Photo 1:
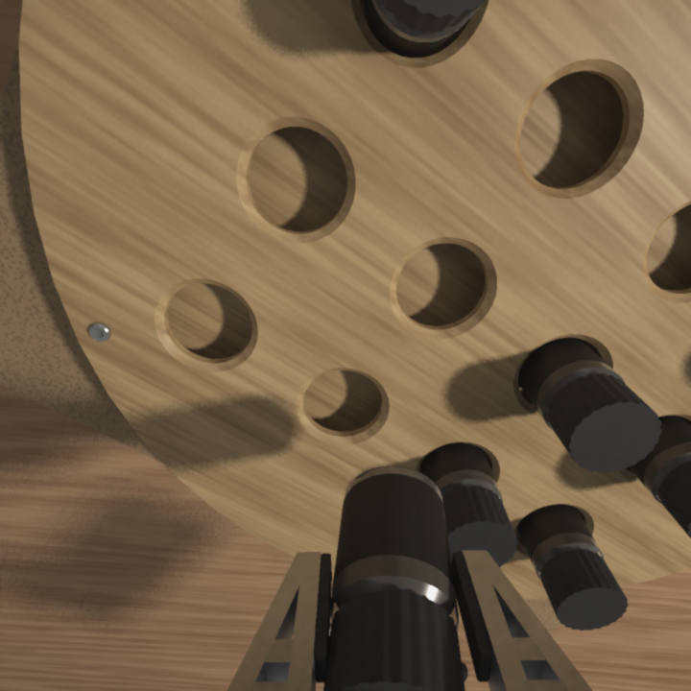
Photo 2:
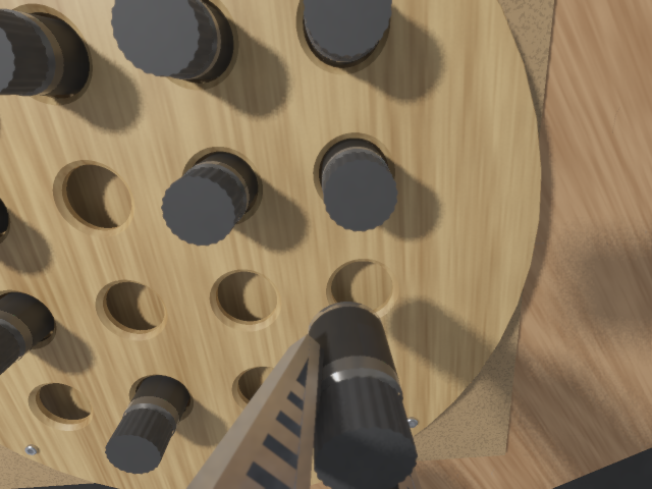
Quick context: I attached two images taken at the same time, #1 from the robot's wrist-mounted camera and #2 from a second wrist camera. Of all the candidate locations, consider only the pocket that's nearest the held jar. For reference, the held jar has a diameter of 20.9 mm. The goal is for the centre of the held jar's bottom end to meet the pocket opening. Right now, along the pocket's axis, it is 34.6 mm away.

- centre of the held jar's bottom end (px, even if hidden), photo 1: [392, 496]
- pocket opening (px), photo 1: [342, 408]
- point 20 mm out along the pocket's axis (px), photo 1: [341, 455]
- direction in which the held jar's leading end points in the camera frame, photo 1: [0.09, -0.45, 0.89]
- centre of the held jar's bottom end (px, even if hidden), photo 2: [344, 328]
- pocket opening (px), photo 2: [362, 291]
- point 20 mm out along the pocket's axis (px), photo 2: [367, 322]
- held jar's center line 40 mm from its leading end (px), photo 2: [365, 462]
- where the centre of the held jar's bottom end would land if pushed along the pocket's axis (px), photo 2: [340, 272]
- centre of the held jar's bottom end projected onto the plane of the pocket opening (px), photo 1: [381, 405]

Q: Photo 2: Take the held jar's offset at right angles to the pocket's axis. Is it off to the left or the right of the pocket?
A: left

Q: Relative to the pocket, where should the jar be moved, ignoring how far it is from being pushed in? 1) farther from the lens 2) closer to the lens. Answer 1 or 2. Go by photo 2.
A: 1

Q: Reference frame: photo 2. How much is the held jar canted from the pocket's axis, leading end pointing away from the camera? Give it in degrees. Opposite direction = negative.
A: -4

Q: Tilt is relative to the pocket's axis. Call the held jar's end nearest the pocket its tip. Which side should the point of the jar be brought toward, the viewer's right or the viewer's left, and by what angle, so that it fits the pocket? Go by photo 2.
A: The viewer's right, 3°

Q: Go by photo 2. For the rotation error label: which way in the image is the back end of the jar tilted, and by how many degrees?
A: Right, 3°
